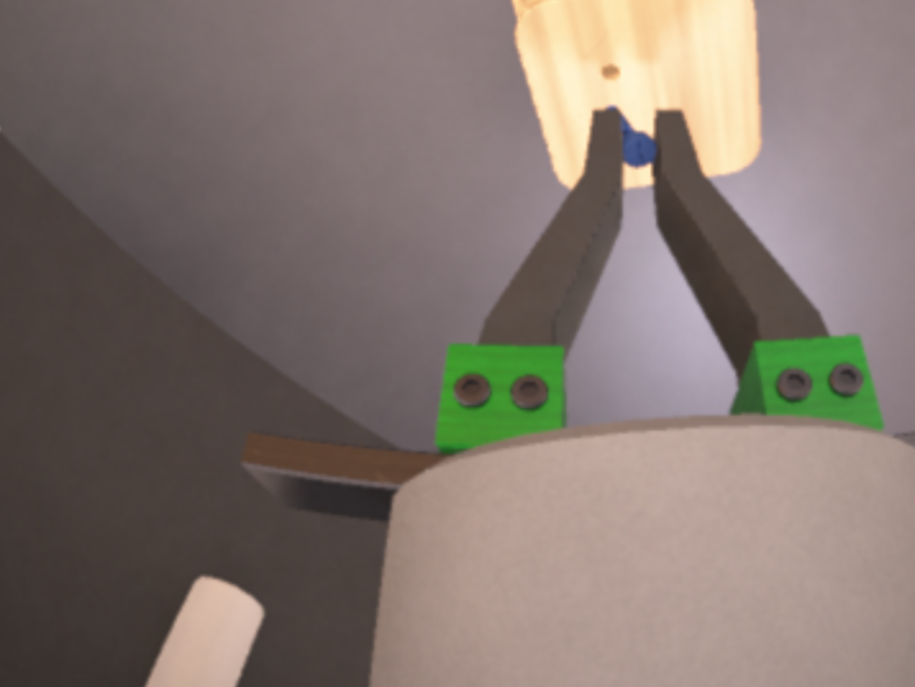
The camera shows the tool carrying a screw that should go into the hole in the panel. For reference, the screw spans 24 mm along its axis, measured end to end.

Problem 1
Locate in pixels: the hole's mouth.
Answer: [610, 73]

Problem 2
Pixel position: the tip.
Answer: [611, 111]

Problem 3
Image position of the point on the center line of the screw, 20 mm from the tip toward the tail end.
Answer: [635, 145]

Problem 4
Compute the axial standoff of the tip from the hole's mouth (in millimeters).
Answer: 12 mm

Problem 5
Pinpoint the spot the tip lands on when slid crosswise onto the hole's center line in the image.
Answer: [611, 101]

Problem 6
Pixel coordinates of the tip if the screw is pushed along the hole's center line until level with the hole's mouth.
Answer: [610, 83]

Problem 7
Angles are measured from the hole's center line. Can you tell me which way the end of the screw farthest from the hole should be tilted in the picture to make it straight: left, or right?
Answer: Left

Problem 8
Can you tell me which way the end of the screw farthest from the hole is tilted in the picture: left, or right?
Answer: Right

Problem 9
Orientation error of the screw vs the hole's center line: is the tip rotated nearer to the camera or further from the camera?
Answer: further

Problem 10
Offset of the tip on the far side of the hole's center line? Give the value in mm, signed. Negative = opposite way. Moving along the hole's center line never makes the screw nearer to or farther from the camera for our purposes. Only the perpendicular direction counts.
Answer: 3

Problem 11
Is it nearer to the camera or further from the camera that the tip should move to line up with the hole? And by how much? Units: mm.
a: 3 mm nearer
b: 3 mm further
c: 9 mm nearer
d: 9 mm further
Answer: a
